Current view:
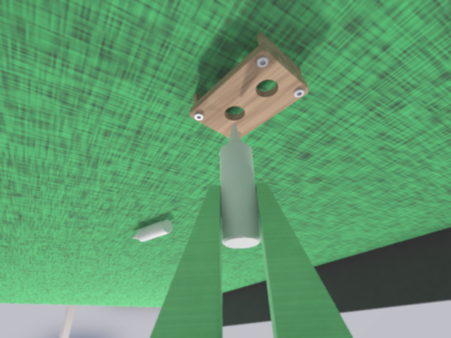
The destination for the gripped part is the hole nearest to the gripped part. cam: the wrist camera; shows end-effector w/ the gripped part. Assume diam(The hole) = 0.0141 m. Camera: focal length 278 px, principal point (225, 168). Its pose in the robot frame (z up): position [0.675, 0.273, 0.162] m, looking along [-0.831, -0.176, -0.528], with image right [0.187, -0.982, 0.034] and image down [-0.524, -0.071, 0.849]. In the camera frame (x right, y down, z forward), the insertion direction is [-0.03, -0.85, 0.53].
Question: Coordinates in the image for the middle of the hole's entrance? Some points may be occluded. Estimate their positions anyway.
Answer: (234, 113)

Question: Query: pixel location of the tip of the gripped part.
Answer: (233, 124)

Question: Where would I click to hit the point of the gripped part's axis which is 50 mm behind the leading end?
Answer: (238, 193)

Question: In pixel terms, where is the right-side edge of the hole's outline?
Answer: (245, 112)

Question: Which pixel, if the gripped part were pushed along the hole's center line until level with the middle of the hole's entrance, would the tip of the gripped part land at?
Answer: (233, 112)

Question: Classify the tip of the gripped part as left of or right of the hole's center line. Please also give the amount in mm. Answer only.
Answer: Left, 1.0 mm

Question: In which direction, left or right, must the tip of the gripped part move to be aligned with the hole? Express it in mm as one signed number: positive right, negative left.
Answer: 1.0

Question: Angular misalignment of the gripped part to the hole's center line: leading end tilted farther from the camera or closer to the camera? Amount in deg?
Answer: 0.0 degrees

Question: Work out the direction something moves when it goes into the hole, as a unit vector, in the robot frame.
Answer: [0.00, 0.00, -1.00]

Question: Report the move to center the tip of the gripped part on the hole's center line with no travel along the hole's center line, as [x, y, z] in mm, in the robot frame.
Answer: [-0.8, -1.2, 0.0]

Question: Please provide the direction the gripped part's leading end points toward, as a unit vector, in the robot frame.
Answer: [0.00, 0.00, -1.00]
